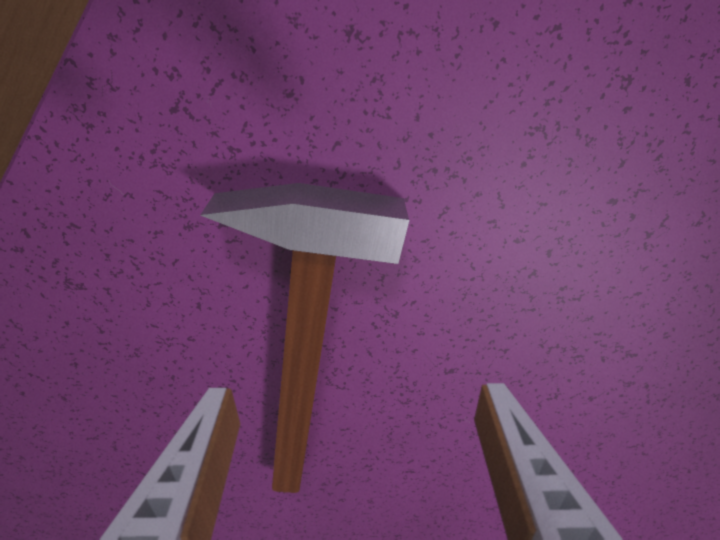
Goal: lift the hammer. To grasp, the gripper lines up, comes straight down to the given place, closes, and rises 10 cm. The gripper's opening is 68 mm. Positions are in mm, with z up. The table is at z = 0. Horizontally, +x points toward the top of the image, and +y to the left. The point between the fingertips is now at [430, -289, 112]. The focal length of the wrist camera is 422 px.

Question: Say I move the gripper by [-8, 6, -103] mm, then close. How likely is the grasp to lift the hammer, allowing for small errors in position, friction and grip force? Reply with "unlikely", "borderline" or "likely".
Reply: borderline

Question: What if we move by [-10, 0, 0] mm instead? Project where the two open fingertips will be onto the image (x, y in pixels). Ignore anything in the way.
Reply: [243, 428] and [473, 424]

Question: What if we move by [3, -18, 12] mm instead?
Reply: [294, 435] and [560, 431]
